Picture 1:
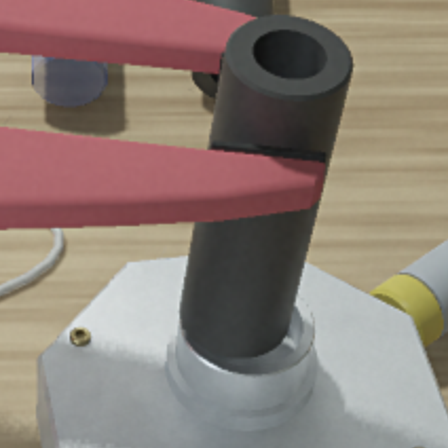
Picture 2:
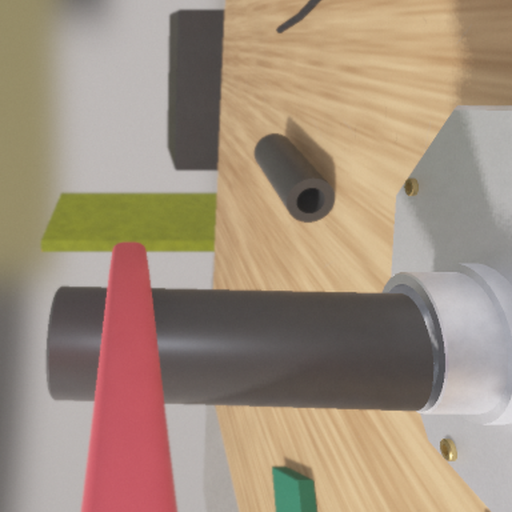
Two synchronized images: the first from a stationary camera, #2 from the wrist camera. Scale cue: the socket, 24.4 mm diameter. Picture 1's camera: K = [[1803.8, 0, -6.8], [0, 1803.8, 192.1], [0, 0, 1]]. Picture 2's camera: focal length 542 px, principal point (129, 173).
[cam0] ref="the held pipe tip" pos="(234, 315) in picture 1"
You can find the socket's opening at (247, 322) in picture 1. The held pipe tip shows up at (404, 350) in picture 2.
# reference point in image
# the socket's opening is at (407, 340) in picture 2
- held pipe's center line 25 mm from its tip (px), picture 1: (250, 237)
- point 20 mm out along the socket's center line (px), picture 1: (256, 261)
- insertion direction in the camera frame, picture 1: [0.01, 0.69, 0.72]
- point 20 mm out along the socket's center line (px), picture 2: (316, 340)
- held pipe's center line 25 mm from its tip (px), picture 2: (287, 347)
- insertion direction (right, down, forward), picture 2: [1.00, 0.00, 0.00]
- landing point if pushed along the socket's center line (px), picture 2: (413, 350)
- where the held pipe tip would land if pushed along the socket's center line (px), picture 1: (233, 320)
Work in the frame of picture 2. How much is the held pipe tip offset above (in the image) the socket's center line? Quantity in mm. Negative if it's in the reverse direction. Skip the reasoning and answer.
-2.1
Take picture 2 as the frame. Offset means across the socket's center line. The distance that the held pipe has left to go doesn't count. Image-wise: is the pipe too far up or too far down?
Too far down
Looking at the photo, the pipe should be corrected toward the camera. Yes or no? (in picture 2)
No
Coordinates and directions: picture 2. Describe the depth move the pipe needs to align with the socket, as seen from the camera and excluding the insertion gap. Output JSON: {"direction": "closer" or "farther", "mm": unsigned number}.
{"direction": "farther", "mm": 2.2}
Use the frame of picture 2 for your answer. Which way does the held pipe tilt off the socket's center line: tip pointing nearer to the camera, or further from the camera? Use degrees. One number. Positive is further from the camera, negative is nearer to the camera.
-2
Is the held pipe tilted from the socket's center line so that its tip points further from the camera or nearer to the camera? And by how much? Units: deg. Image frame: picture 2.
nearer, 2°
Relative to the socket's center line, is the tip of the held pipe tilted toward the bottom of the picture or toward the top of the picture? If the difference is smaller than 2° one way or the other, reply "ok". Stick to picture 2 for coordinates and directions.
ok
